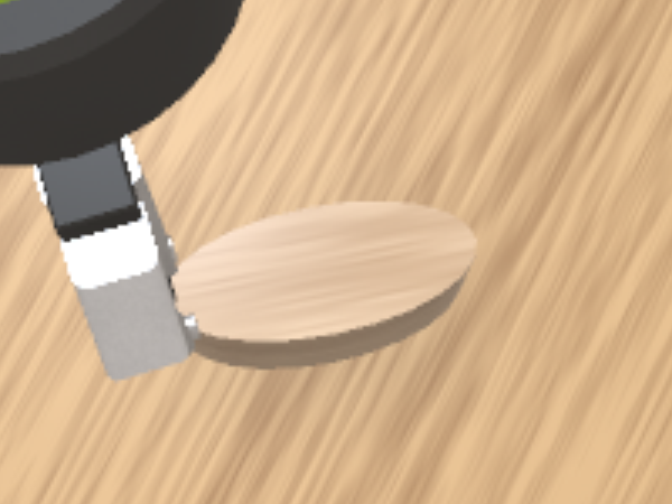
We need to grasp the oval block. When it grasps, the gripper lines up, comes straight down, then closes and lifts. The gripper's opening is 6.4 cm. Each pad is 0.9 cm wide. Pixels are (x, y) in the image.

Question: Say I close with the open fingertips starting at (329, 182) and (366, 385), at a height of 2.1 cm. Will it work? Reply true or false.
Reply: true
